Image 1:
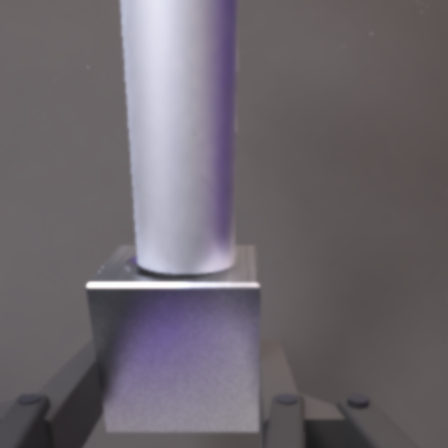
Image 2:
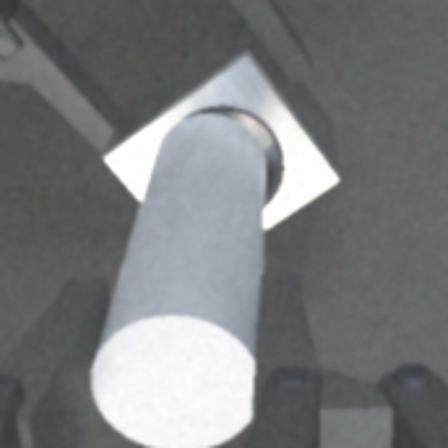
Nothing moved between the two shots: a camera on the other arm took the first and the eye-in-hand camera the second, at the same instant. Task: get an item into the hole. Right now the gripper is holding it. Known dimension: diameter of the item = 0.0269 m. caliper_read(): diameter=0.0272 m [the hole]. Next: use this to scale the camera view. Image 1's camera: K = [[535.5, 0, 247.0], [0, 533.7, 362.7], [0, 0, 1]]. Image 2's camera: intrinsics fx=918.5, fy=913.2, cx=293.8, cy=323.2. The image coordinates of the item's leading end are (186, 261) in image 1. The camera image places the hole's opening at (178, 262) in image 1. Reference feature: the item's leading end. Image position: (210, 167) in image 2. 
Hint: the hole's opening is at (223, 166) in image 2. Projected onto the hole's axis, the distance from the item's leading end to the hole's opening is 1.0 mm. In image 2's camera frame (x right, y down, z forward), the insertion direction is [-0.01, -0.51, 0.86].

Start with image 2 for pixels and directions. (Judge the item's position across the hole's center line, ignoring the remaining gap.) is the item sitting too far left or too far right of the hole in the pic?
too far left

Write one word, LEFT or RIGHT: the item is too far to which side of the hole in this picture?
LEFT

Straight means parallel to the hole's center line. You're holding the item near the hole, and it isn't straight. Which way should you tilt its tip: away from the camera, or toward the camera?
away

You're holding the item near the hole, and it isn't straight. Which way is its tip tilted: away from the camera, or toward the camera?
toward

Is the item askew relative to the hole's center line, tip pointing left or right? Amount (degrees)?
Left, 0.5 degrees
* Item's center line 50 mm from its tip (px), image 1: (181, 55)
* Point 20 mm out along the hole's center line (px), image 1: (174, 189)
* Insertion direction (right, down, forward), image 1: [0.00, 0.89, 0.45]
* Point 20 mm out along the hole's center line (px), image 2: (218, 198)
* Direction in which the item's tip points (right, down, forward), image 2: [-0.02, -0.54, 0.84]
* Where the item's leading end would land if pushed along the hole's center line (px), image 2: (210, 166)
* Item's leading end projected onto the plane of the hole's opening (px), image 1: (186, 264)
